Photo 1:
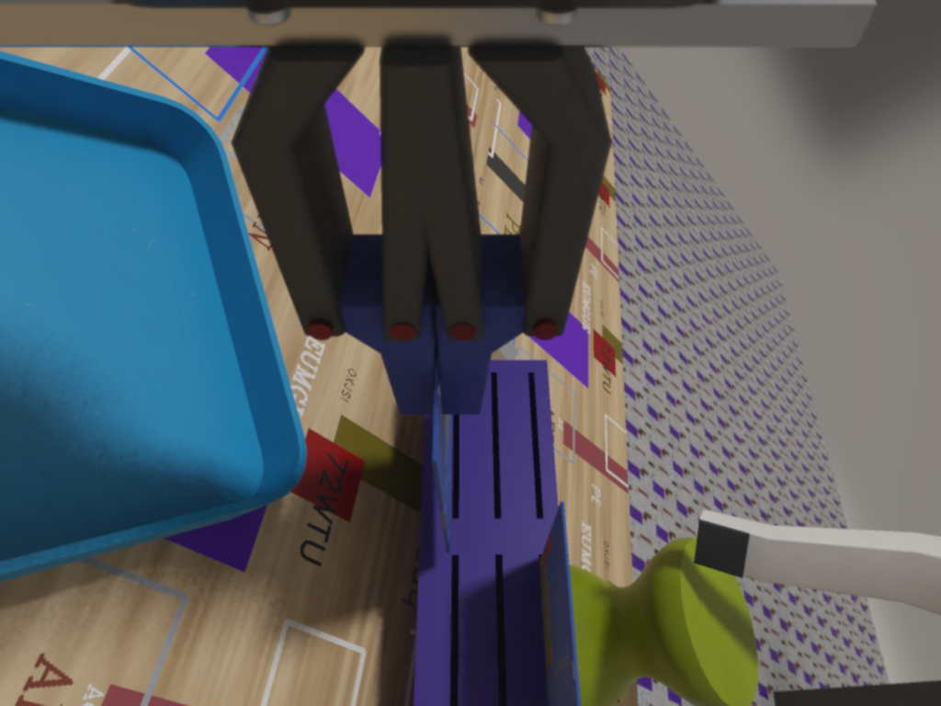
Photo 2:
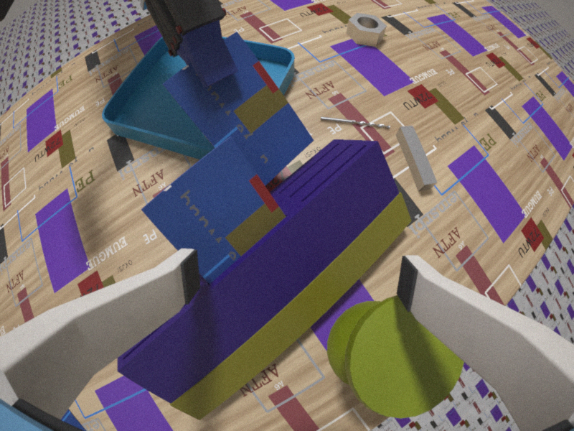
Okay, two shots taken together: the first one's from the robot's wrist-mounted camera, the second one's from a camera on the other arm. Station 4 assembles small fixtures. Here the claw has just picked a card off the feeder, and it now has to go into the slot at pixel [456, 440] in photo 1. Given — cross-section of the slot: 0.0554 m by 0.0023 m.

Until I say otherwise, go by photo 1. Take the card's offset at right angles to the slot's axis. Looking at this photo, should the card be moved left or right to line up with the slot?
It should be moved right.
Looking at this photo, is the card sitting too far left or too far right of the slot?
It's sitting too far left.
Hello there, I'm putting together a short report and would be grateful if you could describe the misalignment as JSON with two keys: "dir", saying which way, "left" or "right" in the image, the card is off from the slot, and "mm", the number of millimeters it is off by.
{"dir": "left", "mm": 2.6}
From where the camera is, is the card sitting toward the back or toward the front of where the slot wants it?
front
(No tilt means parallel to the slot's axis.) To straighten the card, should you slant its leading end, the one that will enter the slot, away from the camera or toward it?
toward
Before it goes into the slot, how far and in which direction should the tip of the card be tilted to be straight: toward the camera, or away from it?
4° toward the camera
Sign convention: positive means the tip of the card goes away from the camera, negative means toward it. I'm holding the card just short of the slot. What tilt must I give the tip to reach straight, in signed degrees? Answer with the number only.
-4
